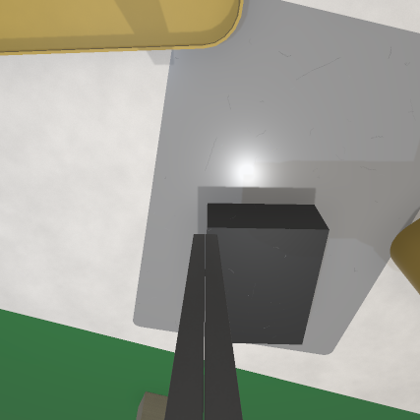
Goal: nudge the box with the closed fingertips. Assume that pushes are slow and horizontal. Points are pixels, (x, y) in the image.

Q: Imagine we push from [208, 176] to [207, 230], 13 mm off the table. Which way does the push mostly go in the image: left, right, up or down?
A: down

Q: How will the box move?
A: It slides, and turns counterclockwise by about 10° (seen from above).
